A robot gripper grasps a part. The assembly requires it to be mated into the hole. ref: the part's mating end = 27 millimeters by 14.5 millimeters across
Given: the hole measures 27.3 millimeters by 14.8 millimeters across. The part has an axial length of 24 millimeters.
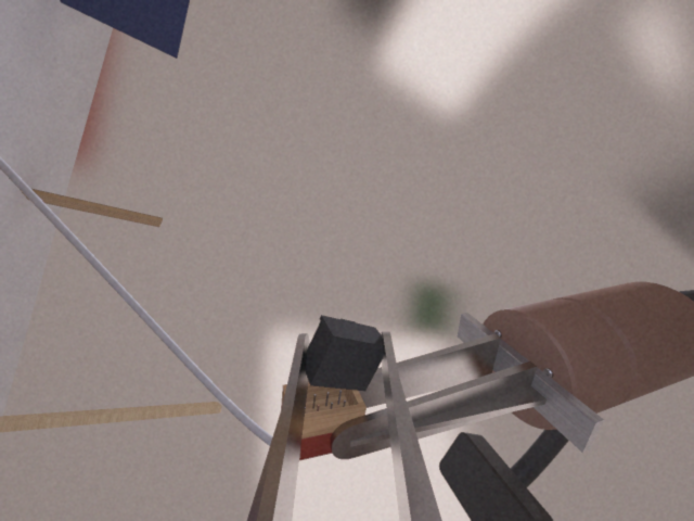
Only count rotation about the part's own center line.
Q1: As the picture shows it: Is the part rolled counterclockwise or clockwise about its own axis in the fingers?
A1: Counterclockwise
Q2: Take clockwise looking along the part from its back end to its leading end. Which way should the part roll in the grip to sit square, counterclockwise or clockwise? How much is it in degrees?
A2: 25° clockwise
